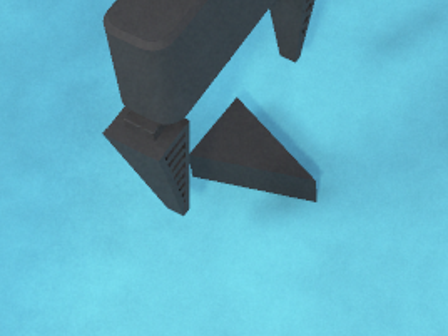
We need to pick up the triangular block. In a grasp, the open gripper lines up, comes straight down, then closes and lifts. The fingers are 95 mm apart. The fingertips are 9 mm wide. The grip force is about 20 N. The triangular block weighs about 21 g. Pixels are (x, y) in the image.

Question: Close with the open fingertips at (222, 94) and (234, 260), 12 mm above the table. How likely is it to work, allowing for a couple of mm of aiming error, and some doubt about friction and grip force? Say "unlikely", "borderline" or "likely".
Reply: borderline
